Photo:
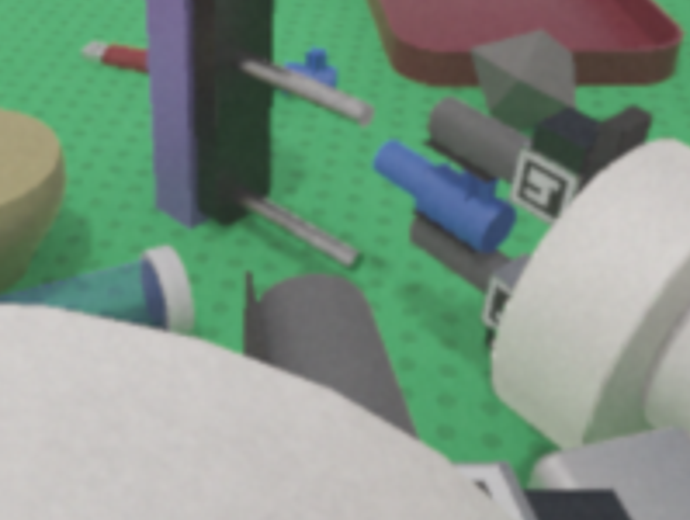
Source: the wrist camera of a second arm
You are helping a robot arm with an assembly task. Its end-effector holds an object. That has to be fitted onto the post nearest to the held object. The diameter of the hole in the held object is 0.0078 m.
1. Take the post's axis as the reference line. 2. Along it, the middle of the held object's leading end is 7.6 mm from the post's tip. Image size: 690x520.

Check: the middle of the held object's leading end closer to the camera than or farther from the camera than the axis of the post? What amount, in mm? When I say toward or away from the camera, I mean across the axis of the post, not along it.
6.8 mm farther

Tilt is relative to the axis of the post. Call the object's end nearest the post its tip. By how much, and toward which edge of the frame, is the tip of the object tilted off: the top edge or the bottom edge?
7° toward the top edge

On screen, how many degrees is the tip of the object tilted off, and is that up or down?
7°, up

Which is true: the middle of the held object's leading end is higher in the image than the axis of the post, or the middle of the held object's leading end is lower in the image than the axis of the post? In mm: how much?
8.4 mm lower
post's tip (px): (366, 116)
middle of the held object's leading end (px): (386, 156)
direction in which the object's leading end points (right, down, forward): [-0.57, -0.42, 0.70]
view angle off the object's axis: 58 deg
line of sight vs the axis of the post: 59 deg
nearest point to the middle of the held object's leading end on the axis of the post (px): (387, 125)
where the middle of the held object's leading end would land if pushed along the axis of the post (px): (365, 146)
